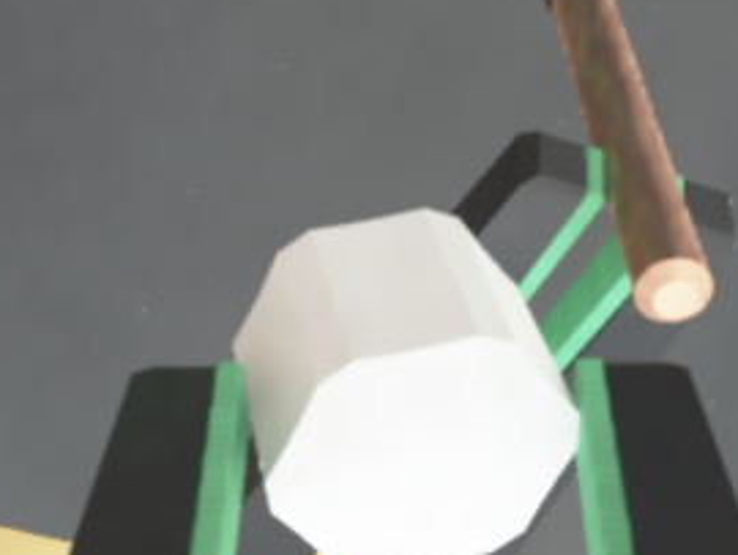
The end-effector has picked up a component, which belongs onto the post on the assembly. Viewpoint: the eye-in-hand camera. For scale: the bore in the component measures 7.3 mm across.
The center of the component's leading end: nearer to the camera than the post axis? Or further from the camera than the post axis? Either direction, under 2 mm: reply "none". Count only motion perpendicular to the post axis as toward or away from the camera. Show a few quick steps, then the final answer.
Leading end at [377, 327], post at [676, 300]
Gap along the axis ≈ 4.6 mm
Pushed straight on, it lands at [375, 294]
Its miss has a component of 61.6 px nearer to the camera
Scale that way ≈ 9.0 px/mm
Offset = 61.6 / 9.0 = 6.8 mm
=> Nearer
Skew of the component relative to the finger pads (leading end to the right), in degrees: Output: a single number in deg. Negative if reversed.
-13
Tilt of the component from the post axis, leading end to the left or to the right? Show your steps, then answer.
Leading end at [377, 327]
10 mm back along its center line: [404, 403]
If it were straight, that would be at [382, 405]
The difference has a component of 22.5 px to the right
At about 12.52 px/mm, that's 22.5 / 12.52 = 1.8 mm
Its tail end leans asin(1.8 / 10) = 10° that way, so its leading end points to the left
=> Left
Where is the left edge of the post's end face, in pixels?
[653, 304]
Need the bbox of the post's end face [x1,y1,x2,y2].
[653, 282, 699, 318]
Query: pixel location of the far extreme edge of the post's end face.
[678, 318]
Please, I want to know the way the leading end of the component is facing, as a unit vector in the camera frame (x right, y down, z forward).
[-0.23, -0.59, 0.78]
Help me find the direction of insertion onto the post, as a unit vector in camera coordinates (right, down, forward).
[-0.05, -0.60, 0.80]
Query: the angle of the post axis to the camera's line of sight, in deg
39°
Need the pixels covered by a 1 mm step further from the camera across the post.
8.8
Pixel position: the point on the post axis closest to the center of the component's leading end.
[686, 332]
